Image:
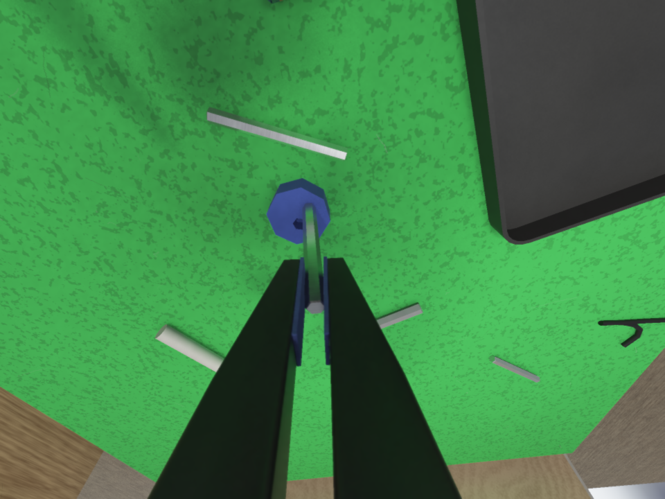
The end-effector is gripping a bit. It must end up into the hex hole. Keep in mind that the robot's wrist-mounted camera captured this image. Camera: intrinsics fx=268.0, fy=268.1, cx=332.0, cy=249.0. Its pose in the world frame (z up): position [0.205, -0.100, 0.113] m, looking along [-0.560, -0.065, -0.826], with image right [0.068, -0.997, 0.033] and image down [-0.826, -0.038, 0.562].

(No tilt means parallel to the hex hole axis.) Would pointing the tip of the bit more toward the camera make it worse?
Yes
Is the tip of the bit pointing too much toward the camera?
Yes
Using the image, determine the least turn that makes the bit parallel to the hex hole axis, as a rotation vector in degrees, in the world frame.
[-4, 2, 0]
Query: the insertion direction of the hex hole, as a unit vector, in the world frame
[0.00, 0.00, -1.00]
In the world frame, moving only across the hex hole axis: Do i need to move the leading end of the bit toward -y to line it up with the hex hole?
no
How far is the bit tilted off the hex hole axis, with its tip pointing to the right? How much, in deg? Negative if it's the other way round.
-4
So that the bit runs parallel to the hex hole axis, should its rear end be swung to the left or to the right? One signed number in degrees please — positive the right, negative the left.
-4
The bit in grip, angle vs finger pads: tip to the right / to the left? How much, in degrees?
left, 4°
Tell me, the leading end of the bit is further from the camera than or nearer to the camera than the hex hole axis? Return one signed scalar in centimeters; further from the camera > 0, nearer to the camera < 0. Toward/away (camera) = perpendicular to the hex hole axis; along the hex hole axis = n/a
-1.2
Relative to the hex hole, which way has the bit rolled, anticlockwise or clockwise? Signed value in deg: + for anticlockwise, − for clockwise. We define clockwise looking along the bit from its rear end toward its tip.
9
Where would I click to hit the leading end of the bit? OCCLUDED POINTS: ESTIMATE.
(308, 208)
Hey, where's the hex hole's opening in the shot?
(299, 224)
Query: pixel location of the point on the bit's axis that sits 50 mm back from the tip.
(313, 268)
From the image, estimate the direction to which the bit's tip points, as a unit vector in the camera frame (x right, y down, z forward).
[-0.10, -0.60, 0.80]
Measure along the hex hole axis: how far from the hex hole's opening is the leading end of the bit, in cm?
0.2 cm
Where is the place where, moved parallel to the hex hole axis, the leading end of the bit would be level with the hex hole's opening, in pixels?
(309, 206)
